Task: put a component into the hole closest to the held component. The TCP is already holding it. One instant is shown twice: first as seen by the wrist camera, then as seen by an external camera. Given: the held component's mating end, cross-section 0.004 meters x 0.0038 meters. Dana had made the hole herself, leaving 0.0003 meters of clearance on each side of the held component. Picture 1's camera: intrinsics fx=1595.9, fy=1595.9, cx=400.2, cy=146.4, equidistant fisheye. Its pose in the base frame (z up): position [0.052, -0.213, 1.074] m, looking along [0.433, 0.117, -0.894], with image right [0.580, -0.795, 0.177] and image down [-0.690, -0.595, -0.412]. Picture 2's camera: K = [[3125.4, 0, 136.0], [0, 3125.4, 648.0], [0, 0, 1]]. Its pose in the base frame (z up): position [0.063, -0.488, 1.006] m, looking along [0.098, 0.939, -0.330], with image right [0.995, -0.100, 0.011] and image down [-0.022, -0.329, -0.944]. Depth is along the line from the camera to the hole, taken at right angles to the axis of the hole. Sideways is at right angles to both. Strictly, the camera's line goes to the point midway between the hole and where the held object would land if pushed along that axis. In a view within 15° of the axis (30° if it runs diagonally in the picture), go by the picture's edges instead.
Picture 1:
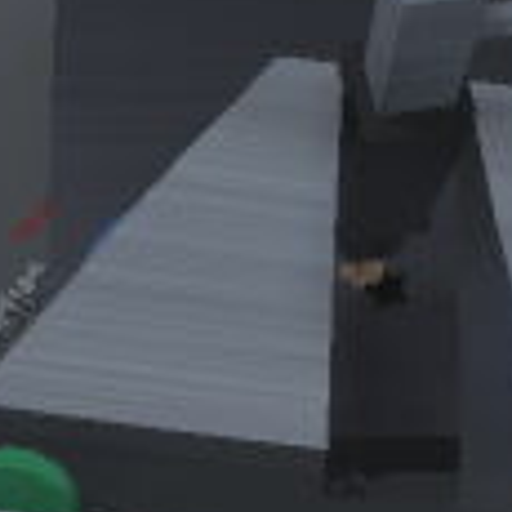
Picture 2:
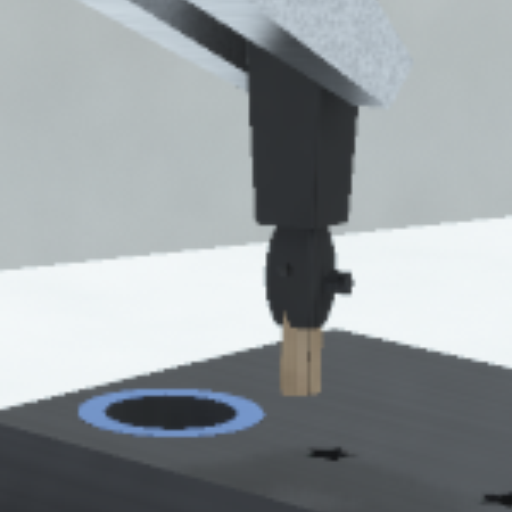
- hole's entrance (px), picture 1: (386, 288)
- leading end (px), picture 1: (358, 274)
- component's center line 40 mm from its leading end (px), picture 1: (412, 71)
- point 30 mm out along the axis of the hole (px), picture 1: (447, 168)
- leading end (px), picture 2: (298, 393)
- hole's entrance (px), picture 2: (329, 453)
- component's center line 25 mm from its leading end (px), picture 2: (303, 131)
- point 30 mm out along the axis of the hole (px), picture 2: (339, 142)
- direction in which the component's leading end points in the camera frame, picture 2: [0.00, 0.96, 0.27]
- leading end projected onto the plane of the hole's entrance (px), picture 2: (297, 447)
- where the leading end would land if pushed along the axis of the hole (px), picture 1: (350, 292)
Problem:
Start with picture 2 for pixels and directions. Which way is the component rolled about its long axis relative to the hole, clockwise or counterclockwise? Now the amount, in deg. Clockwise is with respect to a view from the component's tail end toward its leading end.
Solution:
counterclockwise, 10°
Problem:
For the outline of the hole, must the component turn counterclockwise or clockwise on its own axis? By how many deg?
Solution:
clockwise, 10°
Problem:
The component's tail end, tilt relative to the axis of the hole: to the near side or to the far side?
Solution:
far side
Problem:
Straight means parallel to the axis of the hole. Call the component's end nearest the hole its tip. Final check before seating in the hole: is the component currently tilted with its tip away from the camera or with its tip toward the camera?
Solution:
It is tilted with its tip 4° toward the camera.
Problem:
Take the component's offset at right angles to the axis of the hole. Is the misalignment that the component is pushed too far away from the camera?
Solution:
Yes
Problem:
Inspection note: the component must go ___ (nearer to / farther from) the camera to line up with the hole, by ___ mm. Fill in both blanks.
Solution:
Nearer to, 2.1 mm
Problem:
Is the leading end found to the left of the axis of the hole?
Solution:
yes
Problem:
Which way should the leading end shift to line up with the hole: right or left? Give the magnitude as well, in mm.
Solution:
right, 3.1 mm
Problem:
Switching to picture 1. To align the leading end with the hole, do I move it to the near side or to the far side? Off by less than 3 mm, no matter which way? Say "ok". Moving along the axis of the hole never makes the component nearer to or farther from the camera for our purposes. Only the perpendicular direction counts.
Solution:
ok
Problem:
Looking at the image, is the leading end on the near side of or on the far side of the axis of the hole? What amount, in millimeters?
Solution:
near side, 2.1 mm
